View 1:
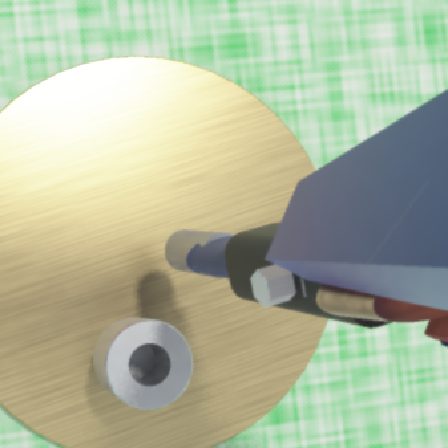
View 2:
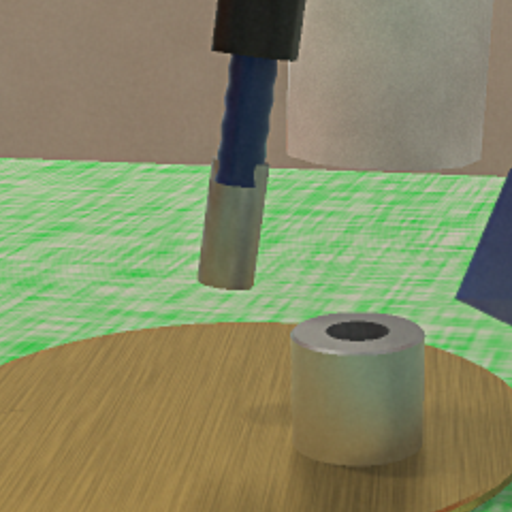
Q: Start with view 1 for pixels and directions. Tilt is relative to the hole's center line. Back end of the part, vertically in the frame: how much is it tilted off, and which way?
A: 6°, down
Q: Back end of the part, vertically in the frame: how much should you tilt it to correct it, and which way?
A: 6°, up
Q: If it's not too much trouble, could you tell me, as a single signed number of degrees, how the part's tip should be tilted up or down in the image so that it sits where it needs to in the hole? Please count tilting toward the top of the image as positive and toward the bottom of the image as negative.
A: -6°
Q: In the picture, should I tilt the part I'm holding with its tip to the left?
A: No
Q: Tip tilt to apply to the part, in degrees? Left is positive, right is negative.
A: -9°
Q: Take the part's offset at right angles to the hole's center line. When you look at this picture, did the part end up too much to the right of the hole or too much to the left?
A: right
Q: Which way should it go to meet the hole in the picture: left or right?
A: Left
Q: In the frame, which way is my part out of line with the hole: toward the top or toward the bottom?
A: top
